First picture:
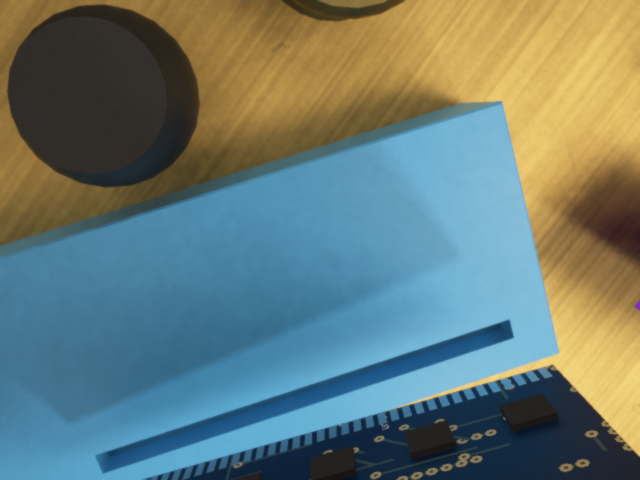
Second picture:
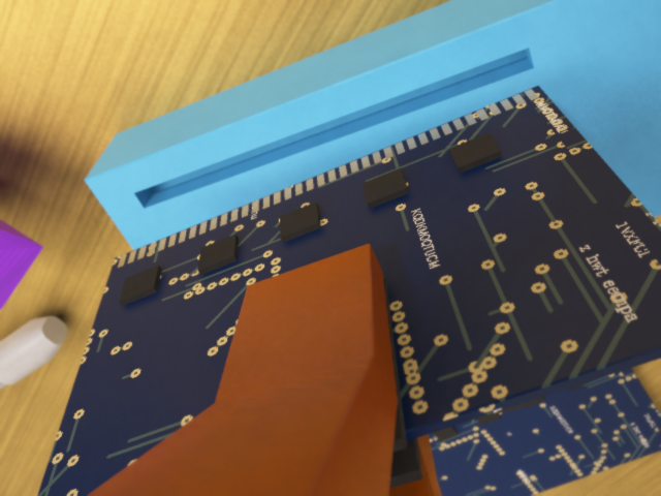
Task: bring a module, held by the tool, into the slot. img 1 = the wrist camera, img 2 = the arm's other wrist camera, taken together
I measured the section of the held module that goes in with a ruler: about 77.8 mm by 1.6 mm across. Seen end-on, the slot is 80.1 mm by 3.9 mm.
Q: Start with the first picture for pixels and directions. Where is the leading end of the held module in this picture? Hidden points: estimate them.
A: [316, 434]
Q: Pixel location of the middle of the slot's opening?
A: [308, 395]
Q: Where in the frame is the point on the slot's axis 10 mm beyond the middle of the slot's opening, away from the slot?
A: [314, 420]
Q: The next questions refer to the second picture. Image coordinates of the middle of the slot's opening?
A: [319, 135]
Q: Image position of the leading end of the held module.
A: [316, 179]
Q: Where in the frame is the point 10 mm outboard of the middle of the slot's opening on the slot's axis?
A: [316, 160]
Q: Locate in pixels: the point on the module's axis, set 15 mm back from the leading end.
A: [321, 228]
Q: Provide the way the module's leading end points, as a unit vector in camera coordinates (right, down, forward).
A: [-0.07, -0.57, 0.82]
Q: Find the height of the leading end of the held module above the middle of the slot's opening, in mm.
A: 16.0
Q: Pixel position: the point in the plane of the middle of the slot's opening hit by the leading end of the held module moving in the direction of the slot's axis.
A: [321, 138]
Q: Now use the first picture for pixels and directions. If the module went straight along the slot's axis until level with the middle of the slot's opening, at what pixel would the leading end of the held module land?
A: [307, 392]
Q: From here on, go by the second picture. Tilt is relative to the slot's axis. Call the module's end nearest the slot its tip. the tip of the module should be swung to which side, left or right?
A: right
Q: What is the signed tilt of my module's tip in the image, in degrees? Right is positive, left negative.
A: -7°
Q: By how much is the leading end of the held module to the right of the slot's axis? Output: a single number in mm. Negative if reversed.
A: 0.4
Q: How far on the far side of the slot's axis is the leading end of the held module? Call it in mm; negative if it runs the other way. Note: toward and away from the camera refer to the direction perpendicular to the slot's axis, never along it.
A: 0.6
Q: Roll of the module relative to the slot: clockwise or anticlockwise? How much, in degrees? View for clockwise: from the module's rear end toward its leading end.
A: 0°
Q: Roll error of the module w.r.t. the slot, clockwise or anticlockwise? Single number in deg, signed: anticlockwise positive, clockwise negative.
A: 0
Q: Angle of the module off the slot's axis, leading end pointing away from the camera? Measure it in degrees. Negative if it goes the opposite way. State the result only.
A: 1
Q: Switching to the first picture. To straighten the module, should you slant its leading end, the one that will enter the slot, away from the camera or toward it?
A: toward
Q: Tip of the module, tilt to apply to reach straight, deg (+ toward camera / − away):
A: 2°
